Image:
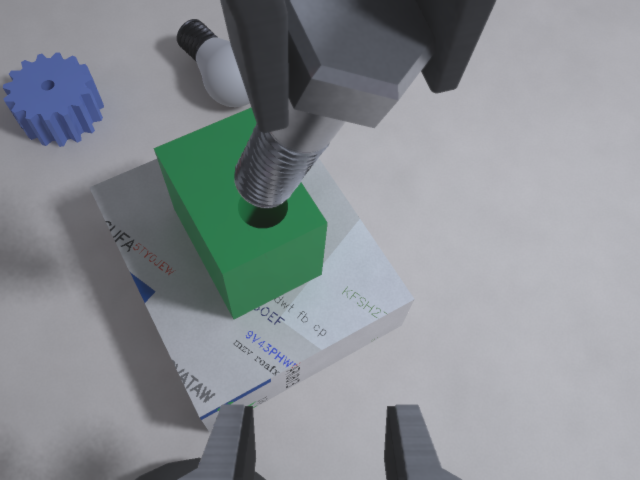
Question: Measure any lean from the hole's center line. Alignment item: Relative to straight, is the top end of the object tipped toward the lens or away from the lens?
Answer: The top end is tipped 10° toward the lens.
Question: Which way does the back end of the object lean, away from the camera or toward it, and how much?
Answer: Toward the camera, 10 degrees.
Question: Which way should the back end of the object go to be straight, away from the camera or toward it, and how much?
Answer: Away from the camera, 10 degrees.
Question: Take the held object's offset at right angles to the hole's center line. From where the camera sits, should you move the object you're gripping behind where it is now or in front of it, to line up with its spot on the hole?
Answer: Behind
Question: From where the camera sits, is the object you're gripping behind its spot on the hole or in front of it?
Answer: In front
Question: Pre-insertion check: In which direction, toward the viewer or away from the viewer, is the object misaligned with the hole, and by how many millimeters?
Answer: Toward the viewer, 16.6 mm
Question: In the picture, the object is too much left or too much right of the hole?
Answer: Too much right
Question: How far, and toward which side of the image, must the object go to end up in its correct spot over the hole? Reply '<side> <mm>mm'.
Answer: left 0.7mm
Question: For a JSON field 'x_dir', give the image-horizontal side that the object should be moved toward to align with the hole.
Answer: left
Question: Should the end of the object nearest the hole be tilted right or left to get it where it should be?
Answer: right
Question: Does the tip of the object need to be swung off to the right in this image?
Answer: Yes.
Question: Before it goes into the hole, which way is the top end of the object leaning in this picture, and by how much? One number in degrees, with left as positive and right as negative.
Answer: -15°
